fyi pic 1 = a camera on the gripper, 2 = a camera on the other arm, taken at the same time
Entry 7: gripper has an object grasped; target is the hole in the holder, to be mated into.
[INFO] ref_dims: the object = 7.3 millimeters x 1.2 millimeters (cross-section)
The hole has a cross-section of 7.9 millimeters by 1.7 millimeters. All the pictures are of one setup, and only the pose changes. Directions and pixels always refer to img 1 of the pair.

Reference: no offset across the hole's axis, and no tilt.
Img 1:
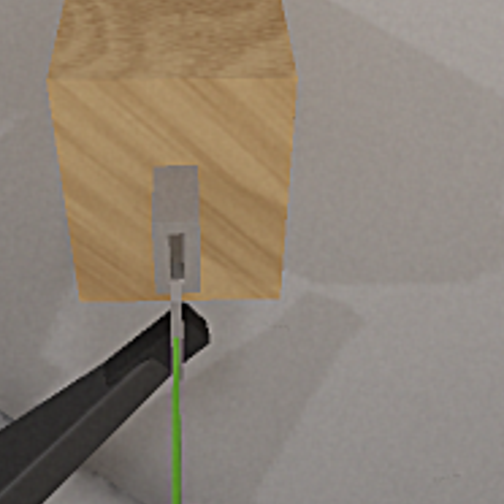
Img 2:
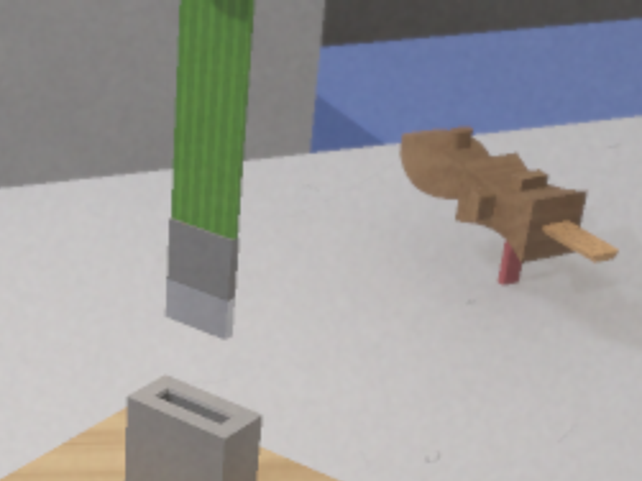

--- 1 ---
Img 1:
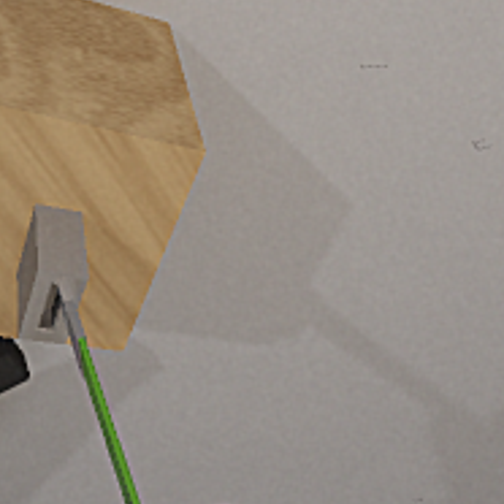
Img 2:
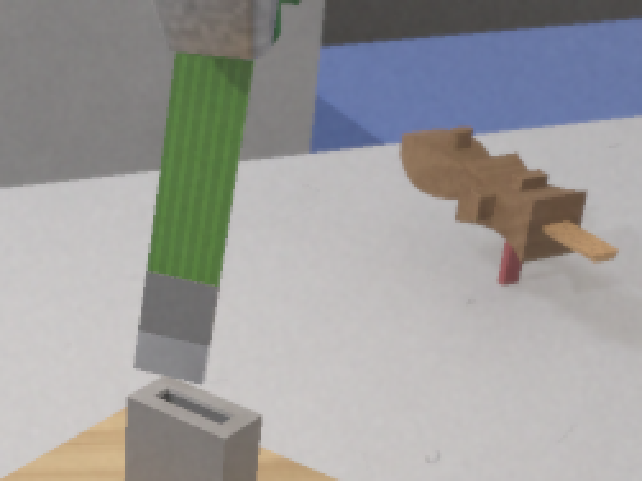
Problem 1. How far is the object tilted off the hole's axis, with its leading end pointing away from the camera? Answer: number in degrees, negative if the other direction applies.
-2

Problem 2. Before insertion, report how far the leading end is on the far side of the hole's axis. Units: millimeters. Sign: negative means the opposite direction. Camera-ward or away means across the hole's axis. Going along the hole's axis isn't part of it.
-3

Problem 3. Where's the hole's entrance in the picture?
[52, 308]

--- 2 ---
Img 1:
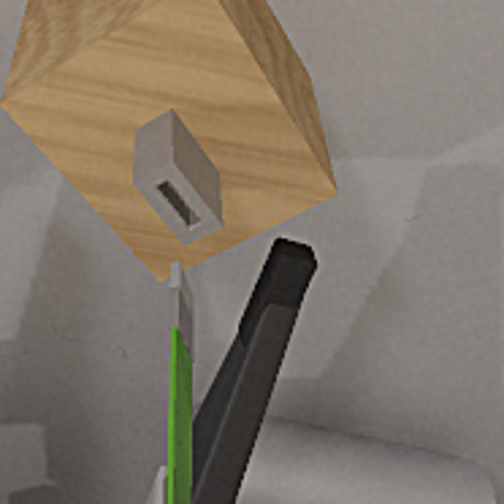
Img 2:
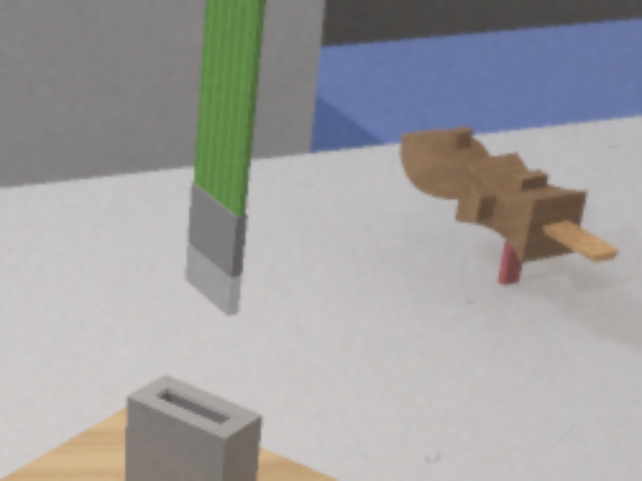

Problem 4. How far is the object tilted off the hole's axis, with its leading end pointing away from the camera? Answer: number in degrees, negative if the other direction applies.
-6

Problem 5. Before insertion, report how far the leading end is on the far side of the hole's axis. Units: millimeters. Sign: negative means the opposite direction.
2

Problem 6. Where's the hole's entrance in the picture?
[179, 205]

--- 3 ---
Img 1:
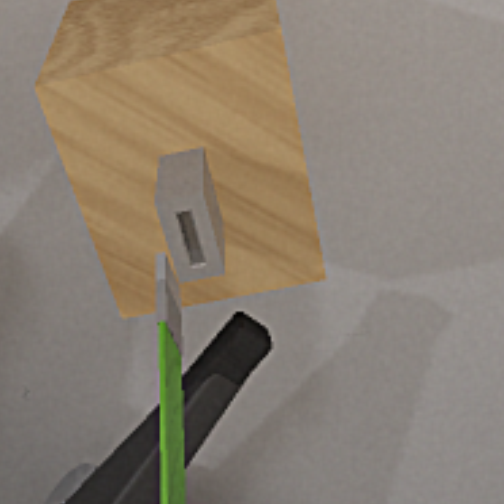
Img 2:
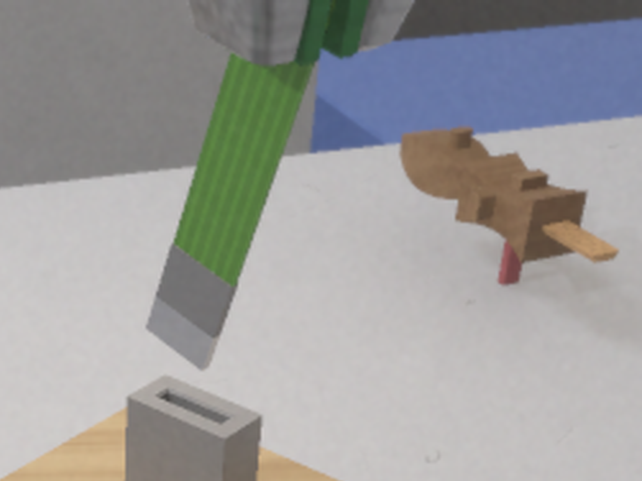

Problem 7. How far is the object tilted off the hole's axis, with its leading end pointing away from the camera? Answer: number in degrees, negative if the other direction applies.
-16

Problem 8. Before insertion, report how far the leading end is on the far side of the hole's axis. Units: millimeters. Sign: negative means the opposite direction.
0

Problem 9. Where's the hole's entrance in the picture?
[190, 240]
